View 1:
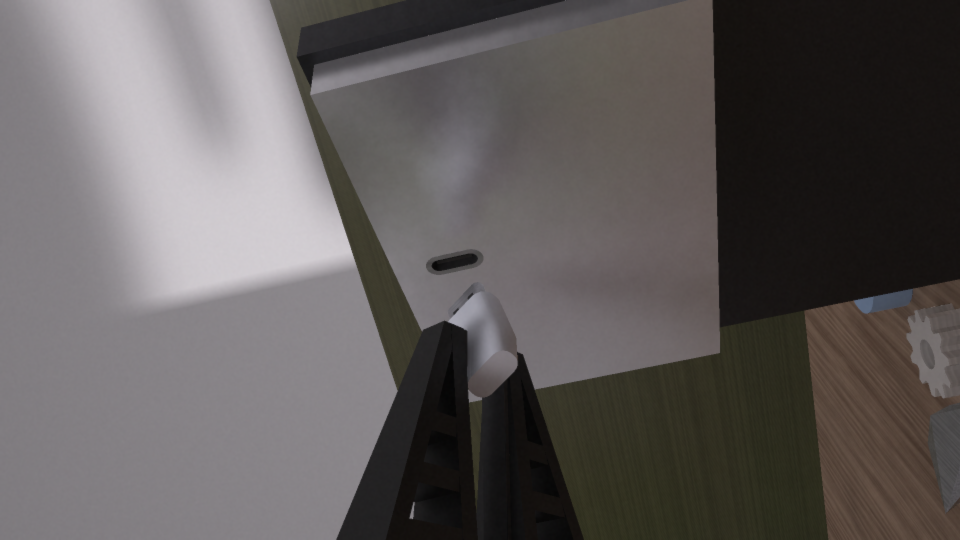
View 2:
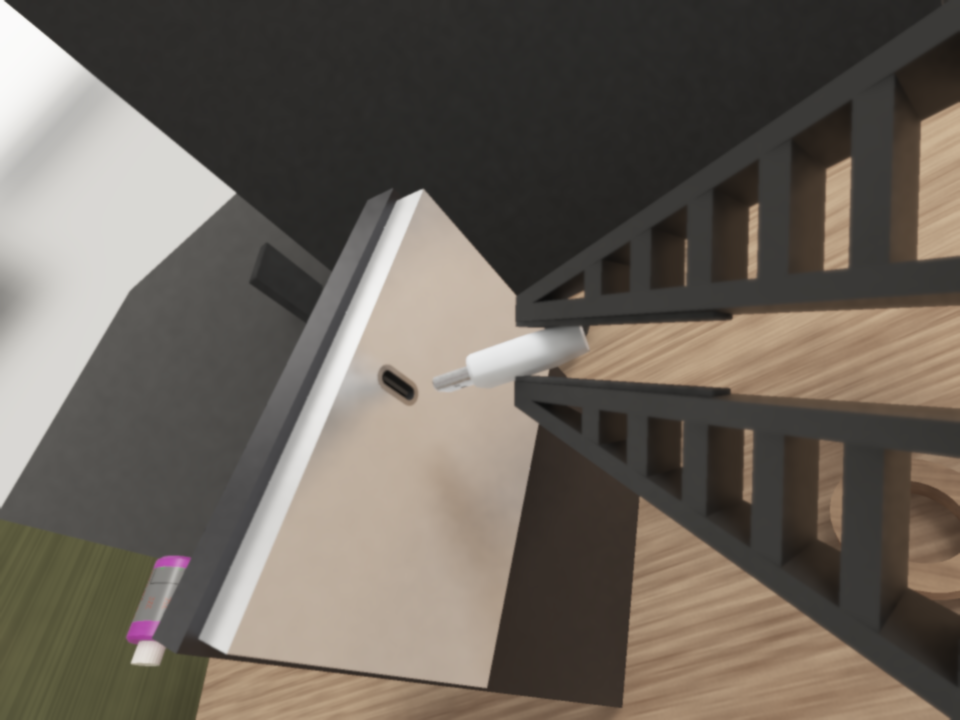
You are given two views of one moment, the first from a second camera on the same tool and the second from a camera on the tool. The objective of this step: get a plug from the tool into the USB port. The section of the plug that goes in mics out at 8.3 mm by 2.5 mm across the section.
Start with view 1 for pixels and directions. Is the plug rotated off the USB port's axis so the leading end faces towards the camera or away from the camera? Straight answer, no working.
away

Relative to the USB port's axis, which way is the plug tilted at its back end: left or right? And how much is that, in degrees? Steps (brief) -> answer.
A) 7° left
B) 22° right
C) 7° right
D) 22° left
Leading end at (465, 299)
20 mm back along its center line: (485, 354)
If it were straight, that would be at (473, 394)
The difference has a component of 14.8 px right
At about 6.44 px/mm, that's 14.8 / 6.44 = 2.3 mm
Its back end leans asin(2.3 / 20) = 7° that way, so its leading end points left
Answer: C

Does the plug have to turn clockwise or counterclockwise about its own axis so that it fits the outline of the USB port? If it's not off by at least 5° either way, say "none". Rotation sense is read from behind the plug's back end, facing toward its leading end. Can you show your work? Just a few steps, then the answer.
Across its leading end, its midline runs from (450, 316) to (481, 283)
Matched to the USB port, that would run from (443, 307) to (487, 292)
So it's rolled about 31° counterclockwise
Answer: clockwise
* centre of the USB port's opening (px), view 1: (454, 262)
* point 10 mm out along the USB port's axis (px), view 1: (457, 303)
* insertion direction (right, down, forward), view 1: [-0.07, -0.72, 0.68]
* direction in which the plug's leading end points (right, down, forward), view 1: [-0.17, -0.38, 0.91]
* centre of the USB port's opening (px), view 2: (398, 385)
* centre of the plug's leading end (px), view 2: (441, 385)
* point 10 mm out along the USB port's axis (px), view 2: (438, 380)
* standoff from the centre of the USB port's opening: 9.6 mm
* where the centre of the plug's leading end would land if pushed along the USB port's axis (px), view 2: (403, 389)
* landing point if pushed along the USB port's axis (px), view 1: (462, 260)

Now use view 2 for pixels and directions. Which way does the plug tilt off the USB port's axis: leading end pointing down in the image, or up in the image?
down

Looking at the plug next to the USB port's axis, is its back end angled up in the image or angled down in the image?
up
